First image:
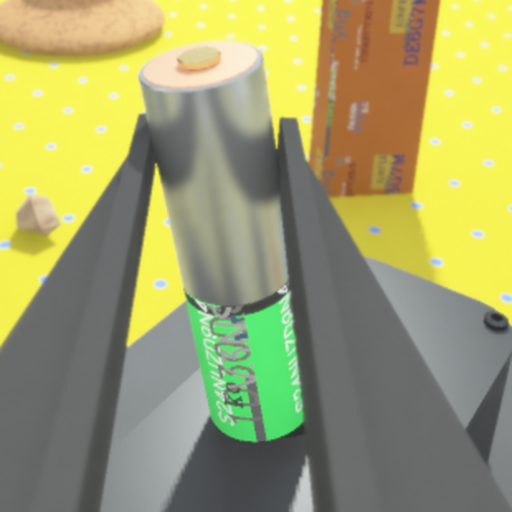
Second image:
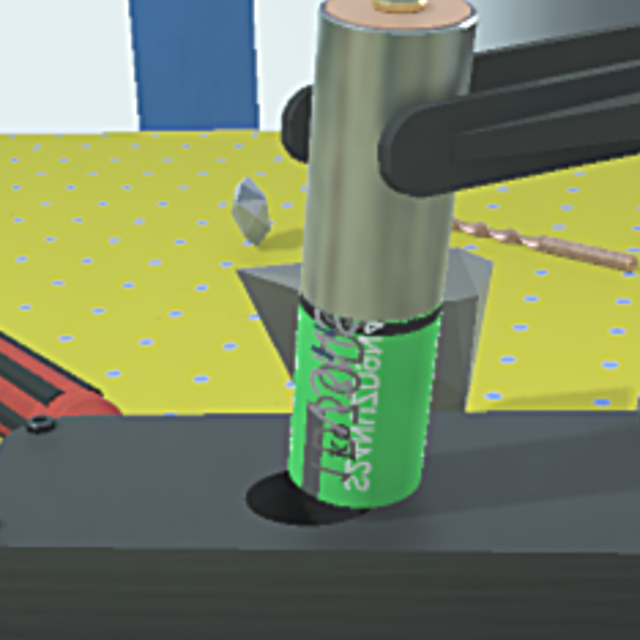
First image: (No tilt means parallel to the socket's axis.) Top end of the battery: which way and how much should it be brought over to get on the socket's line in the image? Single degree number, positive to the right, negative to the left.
10°

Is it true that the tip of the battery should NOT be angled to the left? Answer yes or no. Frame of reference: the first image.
no

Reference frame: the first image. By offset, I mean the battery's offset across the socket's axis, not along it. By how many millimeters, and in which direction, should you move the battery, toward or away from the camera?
5 mm away from the camera

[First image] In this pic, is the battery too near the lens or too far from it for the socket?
Too near

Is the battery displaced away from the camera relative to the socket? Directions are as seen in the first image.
No

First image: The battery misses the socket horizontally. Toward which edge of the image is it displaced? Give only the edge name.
left

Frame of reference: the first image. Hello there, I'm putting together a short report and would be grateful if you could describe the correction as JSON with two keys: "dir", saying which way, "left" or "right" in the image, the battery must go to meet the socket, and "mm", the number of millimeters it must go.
{"dir": "right", "mm": 3}

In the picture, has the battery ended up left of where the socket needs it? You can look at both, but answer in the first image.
Yes
